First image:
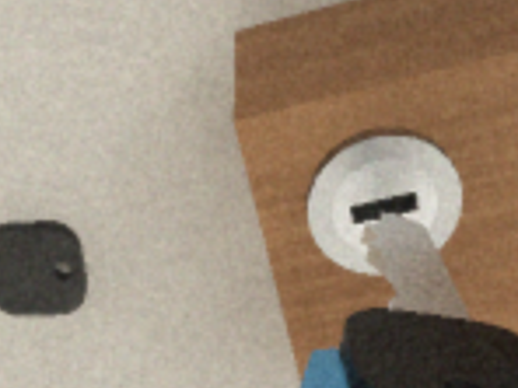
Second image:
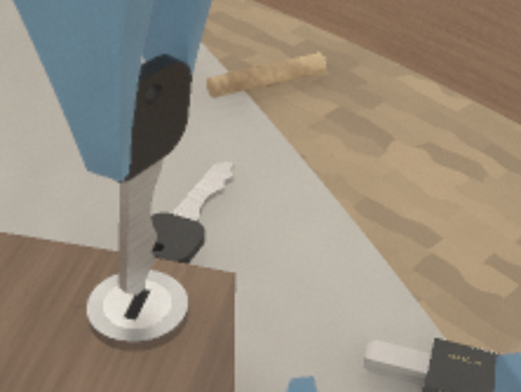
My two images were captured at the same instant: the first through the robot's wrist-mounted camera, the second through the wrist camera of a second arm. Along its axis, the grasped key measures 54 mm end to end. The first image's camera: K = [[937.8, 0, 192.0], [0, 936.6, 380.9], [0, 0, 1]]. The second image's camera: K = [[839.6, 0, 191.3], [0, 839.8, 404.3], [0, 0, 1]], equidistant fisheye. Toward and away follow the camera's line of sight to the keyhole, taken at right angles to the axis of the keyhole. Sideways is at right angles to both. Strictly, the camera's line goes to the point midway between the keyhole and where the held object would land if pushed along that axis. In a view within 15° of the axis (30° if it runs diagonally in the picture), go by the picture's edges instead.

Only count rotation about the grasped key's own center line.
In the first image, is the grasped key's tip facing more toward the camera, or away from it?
away

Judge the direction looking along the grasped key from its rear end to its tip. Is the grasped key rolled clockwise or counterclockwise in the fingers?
clockwise

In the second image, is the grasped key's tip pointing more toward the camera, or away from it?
away

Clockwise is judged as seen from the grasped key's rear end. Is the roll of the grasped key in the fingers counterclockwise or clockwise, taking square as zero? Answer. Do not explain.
clockwise
